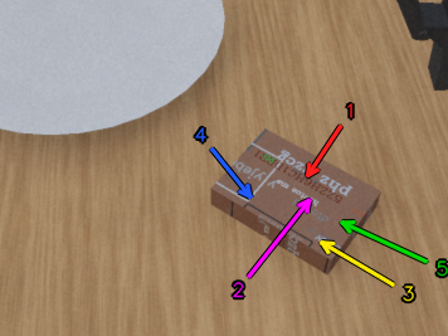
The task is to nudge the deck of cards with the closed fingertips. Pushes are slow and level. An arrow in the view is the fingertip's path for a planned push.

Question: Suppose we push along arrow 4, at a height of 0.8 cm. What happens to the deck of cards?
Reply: It slides, and turns counterclockwise by about 20° (seen from above).
